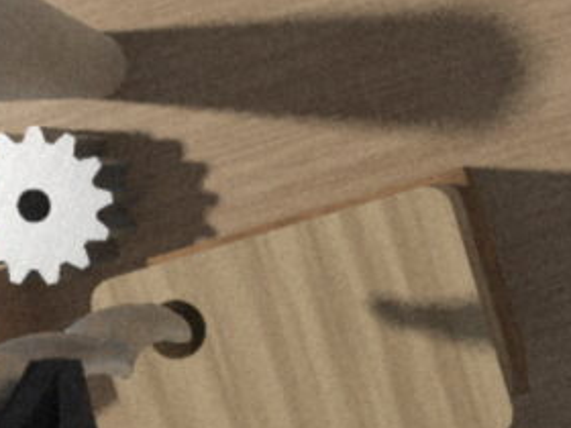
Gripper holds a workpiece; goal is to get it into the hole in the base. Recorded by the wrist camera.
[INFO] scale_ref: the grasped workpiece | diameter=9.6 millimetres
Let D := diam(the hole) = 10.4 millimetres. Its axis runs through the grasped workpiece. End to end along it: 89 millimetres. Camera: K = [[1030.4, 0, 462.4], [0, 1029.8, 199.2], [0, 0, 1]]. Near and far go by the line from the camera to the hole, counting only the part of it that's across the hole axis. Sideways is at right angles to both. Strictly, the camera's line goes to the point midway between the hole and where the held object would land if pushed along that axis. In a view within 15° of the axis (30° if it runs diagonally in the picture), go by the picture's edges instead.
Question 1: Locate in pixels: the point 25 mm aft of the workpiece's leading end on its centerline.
[93, 353]

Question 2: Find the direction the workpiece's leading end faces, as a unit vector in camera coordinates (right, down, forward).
[0.05, -0.03, 1.00]

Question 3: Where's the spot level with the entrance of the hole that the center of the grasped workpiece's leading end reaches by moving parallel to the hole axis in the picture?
[214, 299]

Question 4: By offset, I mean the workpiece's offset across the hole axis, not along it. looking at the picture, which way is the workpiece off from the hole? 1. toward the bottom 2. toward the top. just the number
2

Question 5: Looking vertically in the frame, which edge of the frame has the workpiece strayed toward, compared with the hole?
The top edge

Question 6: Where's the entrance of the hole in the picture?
[176, 329]

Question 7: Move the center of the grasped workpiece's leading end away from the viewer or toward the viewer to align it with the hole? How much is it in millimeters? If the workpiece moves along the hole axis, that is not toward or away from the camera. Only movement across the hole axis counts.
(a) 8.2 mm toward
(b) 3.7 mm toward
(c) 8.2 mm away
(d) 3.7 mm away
c

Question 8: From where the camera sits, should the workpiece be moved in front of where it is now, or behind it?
behind

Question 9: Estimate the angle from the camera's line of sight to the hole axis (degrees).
20 degrees

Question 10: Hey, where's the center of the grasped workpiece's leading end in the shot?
[163, 322]
